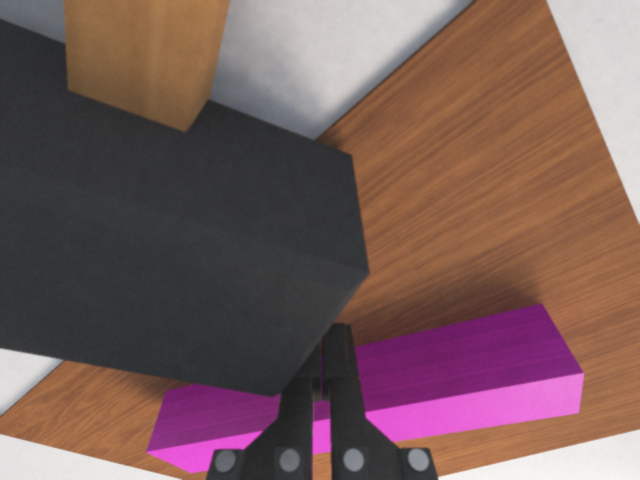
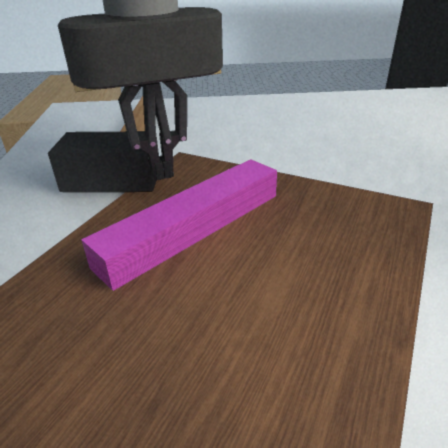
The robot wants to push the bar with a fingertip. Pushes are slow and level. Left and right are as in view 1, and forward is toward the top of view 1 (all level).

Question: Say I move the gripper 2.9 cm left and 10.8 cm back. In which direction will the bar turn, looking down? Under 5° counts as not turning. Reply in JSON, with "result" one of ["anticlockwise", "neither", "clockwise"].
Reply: {"result": "anticlockwise"}

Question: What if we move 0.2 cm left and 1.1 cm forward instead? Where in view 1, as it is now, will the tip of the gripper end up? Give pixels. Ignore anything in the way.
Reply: [315, 316]

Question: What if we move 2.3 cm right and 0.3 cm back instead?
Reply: [389, 340]

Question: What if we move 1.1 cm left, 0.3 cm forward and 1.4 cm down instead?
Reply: [289, 296]

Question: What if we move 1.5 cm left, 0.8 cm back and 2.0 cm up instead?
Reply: [273, 409]
